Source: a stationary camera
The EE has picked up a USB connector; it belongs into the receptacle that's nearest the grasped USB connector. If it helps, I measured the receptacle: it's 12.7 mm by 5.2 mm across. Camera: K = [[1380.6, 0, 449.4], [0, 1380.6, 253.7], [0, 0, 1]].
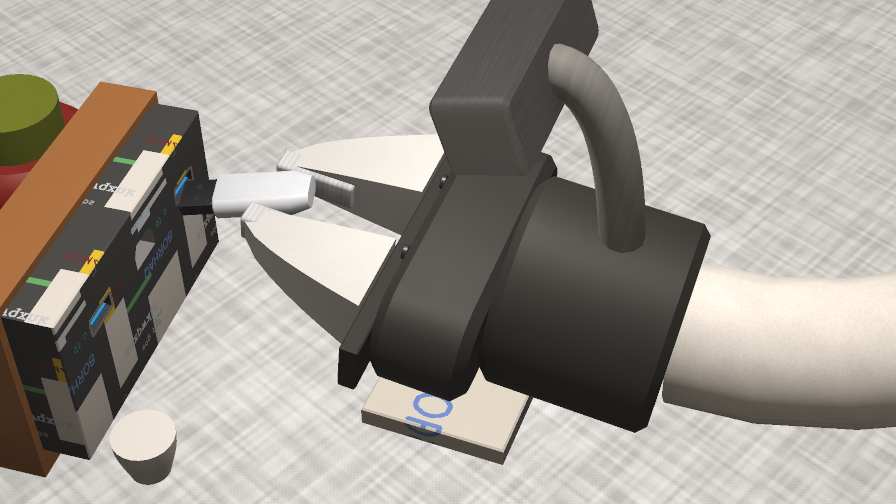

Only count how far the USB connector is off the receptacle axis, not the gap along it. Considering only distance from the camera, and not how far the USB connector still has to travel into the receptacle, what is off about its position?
It is too close to the camera
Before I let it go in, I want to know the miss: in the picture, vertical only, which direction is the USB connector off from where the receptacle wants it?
Down
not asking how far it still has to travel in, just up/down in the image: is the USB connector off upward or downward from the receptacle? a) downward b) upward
a
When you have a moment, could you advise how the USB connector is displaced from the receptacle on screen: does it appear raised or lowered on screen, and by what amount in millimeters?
Lowered, 4.0 mm
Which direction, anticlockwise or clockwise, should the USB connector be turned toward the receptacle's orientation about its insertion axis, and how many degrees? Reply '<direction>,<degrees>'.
clockwise,7
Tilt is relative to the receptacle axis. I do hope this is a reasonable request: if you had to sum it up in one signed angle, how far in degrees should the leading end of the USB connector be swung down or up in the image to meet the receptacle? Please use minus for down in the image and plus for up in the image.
+13°
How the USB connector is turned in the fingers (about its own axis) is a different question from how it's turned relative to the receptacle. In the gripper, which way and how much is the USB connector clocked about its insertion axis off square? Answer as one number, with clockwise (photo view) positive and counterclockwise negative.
-6°
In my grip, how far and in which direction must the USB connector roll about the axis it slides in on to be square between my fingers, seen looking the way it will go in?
6° clockwise
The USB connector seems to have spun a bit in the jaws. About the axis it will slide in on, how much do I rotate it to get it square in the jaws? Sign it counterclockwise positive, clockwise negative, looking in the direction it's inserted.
-6°
